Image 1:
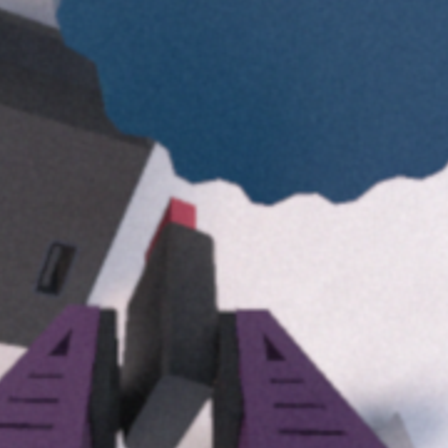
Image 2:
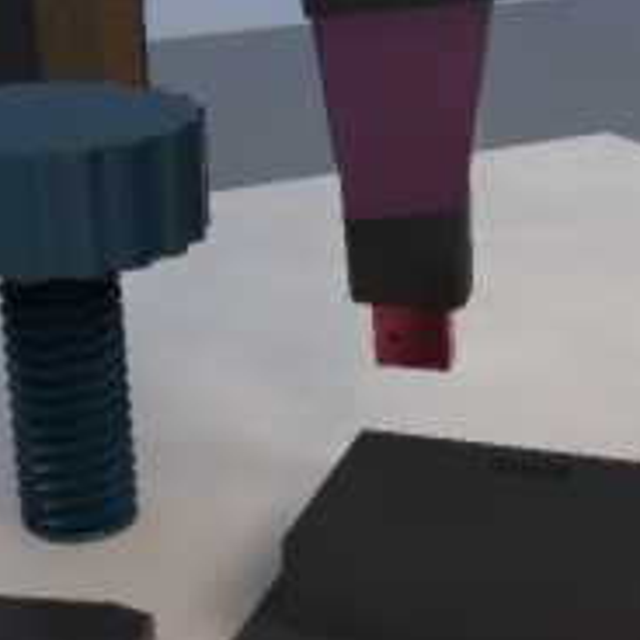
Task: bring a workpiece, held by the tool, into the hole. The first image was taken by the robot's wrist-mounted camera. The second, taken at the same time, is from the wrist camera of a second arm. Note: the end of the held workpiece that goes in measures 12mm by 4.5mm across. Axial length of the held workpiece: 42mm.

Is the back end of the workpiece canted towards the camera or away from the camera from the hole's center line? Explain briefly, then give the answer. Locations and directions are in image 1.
If it were straight, the workpiece would be seen about 38° from end-on
It's seen about 33° from end-on
Its back end leans 38 - 33 = 5° towards the camera, so its tip points away from the camera
Answer: Towards

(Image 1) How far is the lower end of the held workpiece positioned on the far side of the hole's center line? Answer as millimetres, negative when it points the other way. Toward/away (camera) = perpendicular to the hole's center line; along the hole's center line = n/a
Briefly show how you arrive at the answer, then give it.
Image 1: tip at [169, 230], hole at [55, 269]
Image 2: tip at [415, 362], hole at [528, 469]
Let g be the gap along the axis, d the offset away from image 1's camera, and s the offset to the right in image 1
s ≈ 20.8 mm
In image 1 it looks -5.3 mm out along the axis: 0.64 g + 0.76 d - 0.09 s = -5.3
In image 2 it looks -18.5 mm across the axis (right is positive): 0.96 d - 0.29 s = -18.5
Solving: g = 10.1 mm, d = -13.0 mm
Answer: -13.0

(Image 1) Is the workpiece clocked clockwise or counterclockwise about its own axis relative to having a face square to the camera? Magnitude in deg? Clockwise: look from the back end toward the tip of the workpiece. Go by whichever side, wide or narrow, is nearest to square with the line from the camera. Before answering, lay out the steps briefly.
Across its tip, its midline runs from [156, 225] to [182, 234]
Square to the camera, that would run from [155, 230] to [183, 230]
So it's rolled about 21° clockwise
Answer: 21° clockwise

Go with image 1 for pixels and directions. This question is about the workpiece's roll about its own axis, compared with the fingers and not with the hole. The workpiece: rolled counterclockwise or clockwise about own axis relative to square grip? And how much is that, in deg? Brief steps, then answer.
Across its tip, its midline runs from [156, 225] to [182, 234]
Square in the fingers, that would run from [155, 230] to [183, 230]
So it's rolled about 21° clockwise
Answer: 21° clockwise
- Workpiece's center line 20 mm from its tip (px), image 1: [168, 306]
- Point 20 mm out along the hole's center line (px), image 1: [62, 346]
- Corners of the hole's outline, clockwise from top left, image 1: [52, 241], [77, 247], [58, 296], [34, 291]
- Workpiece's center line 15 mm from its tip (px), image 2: [410, 278]
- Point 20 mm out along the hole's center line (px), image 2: [534, 344]
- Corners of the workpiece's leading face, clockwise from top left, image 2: [382, 351], [456, 357], [449, 373], [375, 366]
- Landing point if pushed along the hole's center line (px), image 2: [414, 421]
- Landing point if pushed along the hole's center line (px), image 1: [160, 194]
